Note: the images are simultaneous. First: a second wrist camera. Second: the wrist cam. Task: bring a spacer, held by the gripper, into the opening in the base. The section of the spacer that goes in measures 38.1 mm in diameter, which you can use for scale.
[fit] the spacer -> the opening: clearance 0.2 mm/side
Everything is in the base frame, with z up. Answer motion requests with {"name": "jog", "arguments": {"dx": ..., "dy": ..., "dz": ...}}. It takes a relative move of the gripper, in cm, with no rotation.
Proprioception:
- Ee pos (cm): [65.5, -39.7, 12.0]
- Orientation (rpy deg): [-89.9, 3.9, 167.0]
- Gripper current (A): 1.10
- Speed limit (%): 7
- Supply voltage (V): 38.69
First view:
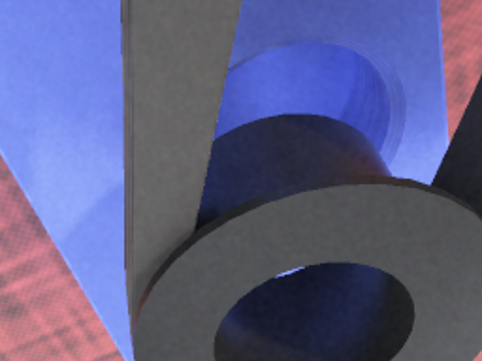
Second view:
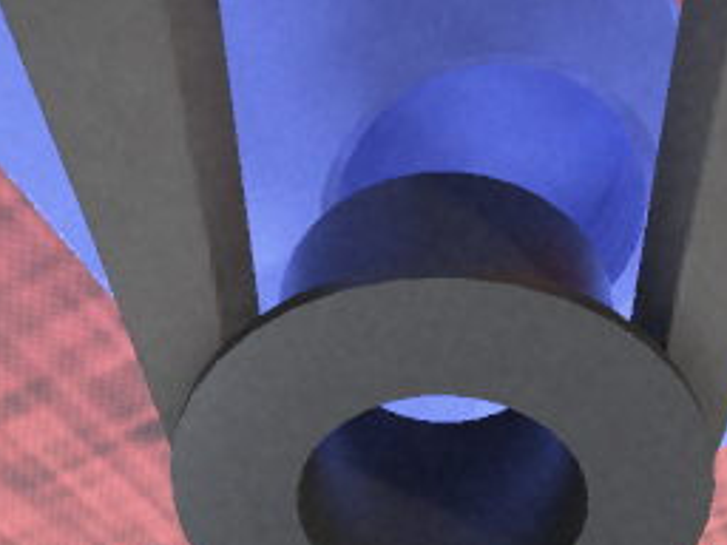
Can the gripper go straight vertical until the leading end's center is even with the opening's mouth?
{"name": "jog", "arguments": {"dx": 0.0, "dy": 0.0, "dz": -1.7}}
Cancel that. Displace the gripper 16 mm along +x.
{"name": "jog", "arguments": {"dx": 1.6, "dy": 0.0, "dz": 0.0}}
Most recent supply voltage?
38.69 V
